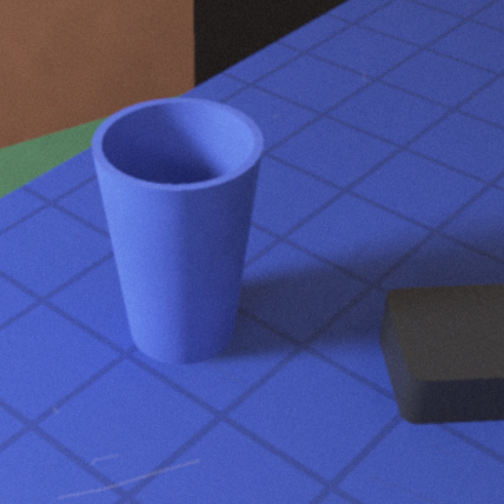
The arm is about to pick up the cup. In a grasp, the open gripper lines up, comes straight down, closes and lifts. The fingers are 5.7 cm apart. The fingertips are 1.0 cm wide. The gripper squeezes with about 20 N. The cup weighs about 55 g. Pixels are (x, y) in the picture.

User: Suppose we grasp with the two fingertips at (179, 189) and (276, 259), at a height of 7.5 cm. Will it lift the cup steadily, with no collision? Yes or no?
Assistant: Yes
